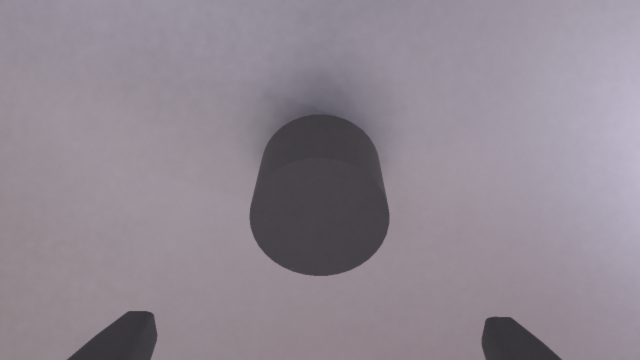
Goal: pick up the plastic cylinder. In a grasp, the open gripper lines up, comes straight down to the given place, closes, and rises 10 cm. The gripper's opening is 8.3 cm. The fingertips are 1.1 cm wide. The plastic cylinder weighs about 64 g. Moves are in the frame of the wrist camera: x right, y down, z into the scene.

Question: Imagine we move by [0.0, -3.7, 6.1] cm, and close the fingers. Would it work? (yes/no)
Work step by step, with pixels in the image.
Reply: Open fingertips: [205, 178] and [431, 182]
Their height above the table: 2.3 cm
Way in: clear.
The fingers overlap it by 1.6 cm from their tips.
Width at the pads: 4.7 cm
Once gripped, the pads press on it about 5° from head-on.
Weight: about 64 g
Center of mass: [319, 193], 0.7 cm horizontally from the middle of where it's gripped
The pads can hold that.
Answer: yes

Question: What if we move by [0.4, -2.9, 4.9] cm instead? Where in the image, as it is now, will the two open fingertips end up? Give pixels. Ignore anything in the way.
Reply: [210, 201] and [450, 205]

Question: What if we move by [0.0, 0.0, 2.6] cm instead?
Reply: [182, 301] and [457, 306]

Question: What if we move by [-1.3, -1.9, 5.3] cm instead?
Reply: [165, 231] and [400, 234]

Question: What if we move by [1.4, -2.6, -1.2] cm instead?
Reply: [201, 228] and [562, 233]
